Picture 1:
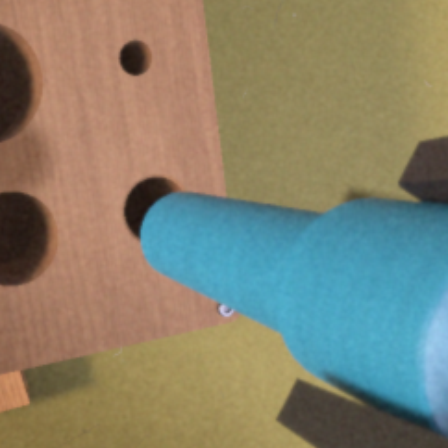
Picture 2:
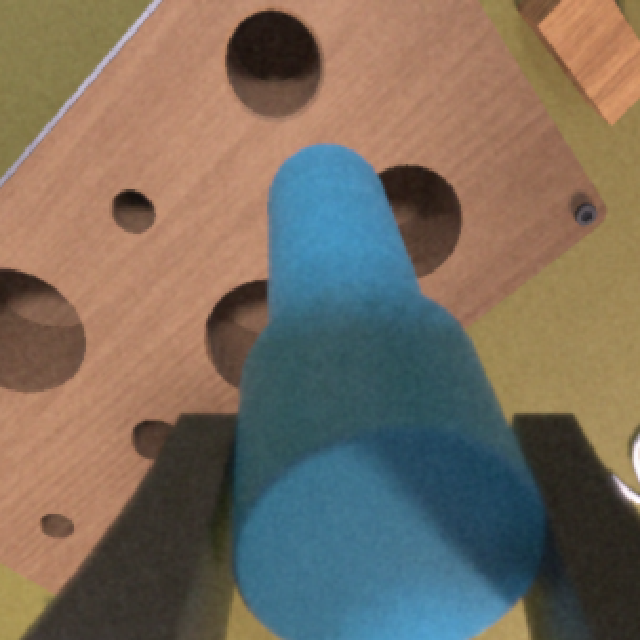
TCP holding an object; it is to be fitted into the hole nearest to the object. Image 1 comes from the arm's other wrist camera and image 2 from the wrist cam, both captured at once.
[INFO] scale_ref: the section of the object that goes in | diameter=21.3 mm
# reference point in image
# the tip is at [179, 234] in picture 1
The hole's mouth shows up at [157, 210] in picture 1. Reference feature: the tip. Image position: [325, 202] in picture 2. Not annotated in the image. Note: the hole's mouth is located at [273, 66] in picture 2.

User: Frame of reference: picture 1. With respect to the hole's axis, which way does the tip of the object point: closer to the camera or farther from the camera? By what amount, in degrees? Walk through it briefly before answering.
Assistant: If it were straight, the object would be seen about 24° from end-on
It's seen about 24° from end-on
Its back end leans 24 - 24 = 0°
=> 0°
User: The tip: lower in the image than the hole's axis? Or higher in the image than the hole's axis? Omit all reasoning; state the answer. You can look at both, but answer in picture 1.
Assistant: Lower
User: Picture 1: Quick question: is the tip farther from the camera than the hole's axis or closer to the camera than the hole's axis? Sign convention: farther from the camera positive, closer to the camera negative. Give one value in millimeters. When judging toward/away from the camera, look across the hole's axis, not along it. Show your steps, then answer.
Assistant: Tip at [179, 234], hole at [157, 210]
Gap along the axis ≈ 55.3 mm
Pushed straight in, it lands at [112, 212]
Its miss has a component of 42.1 px closer to the camera
Scale that way ≈ 2.93 px/mm
Offset = 42.1 / 2.93 = 14.4 mm
=> -14.4
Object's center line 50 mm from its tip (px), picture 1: [293, 271]
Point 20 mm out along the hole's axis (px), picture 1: [181, 216]
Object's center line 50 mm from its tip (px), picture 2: [348, 325]
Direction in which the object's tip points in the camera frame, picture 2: [-0.10, -0.63, 0.77]
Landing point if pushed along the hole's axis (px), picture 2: [311, 126]
